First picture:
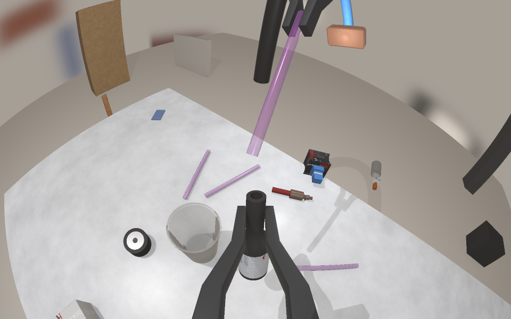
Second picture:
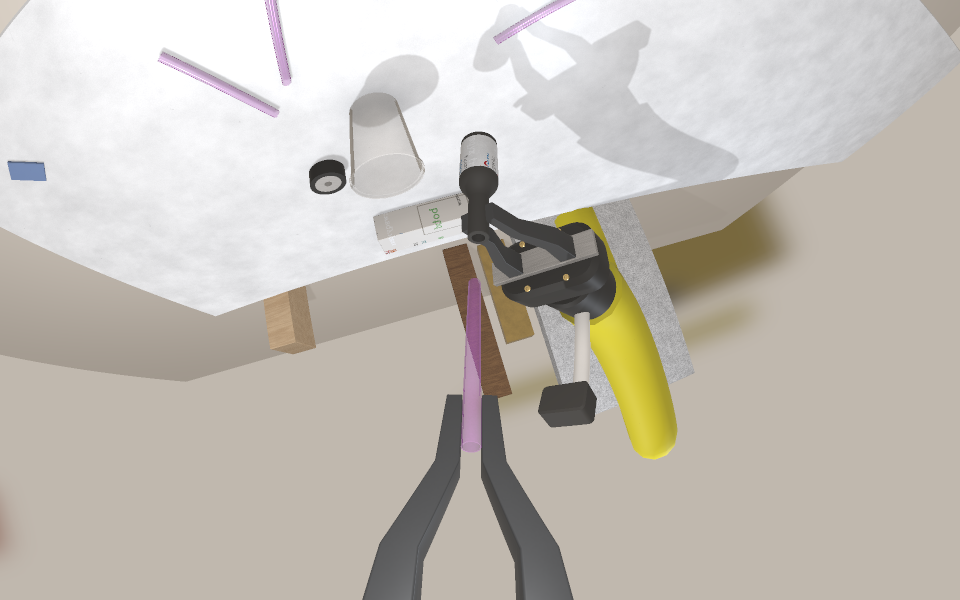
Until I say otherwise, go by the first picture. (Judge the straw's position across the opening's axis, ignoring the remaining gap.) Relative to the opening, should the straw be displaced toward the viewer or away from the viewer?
Away from the viewer
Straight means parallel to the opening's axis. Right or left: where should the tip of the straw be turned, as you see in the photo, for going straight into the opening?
right
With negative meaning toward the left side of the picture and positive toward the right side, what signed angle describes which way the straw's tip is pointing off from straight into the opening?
-17.4°
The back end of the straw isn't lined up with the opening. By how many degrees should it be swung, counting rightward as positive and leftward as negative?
-17.4°
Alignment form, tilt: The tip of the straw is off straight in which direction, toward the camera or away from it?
The tip is off straight by 25.1° toward the camera.
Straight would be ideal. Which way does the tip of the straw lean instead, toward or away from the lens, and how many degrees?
Toward the lens, 25.1°
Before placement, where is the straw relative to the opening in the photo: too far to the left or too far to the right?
It's too far to the left.
